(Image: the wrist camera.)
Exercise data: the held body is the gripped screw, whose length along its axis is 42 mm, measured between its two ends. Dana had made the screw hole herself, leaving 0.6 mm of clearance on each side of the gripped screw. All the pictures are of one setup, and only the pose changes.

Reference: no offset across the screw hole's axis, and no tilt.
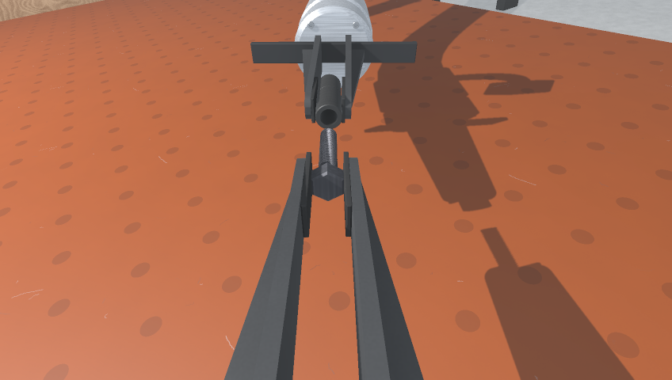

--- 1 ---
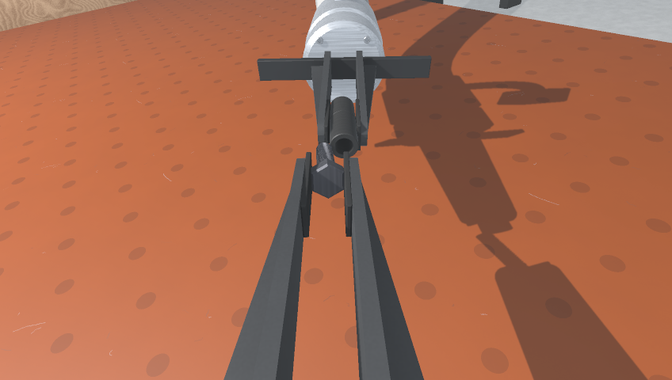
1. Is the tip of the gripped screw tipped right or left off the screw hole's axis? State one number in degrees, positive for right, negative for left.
-3
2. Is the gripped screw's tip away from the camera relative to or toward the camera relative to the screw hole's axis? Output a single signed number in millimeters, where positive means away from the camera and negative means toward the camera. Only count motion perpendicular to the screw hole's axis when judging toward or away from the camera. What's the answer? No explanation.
1.2
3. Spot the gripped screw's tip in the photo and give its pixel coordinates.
[324, 150]
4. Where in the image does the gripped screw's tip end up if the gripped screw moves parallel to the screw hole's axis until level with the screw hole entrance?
[324, 148]
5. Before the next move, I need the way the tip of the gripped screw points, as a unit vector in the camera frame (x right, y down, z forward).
[-0.07, -0.39, 0.92]

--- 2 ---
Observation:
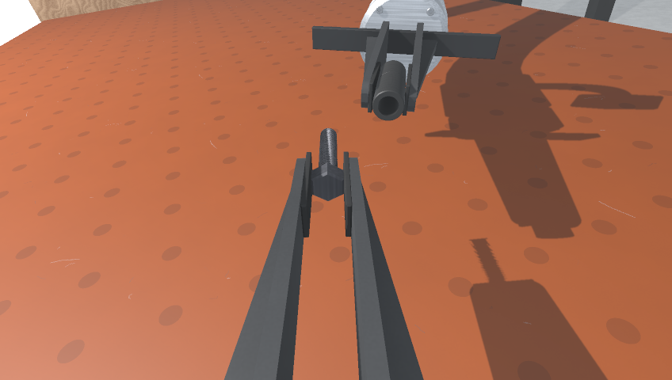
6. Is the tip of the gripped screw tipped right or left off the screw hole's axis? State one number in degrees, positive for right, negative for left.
-10
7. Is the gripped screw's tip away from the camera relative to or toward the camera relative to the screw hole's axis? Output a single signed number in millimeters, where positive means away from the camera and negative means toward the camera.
21.7
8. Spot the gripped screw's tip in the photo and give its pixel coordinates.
[328, 135]
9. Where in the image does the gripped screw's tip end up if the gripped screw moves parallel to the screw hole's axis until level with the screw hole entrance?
[328, 134]
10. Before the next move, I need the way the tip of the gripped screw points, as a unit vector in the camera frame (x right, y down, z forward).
[-0.01, -0.61, 0.79]
